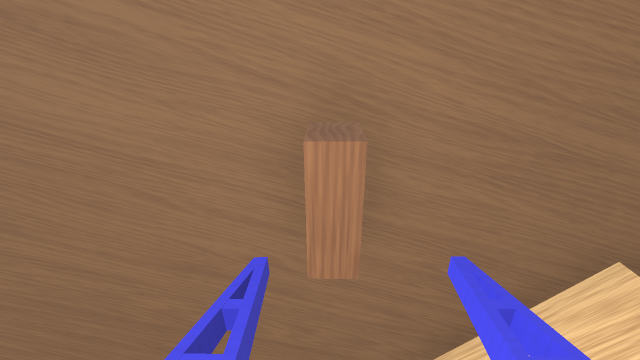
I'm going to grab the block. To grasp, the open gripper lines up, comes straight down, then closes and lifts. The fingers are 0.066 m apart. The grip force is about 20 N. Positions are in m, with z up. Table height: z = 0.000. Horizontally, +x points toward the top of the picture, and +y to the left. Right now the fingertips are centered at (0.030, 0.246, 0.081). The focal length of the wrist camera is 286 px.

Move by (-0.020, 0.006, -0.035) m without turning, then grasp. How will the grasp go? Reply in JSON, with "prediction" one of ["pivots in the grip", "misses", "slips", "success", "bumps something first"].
{"prediction": "misses"}

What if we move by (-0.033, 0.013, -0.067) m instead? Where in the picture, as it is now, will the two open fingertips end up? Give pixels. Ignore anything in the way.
(272, 232) and (377, 232)

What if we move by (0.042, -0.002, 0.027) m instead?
(240, 203) and (544, 200)

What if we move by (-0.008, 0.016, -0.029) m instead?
(247, 235) and (387, 235)
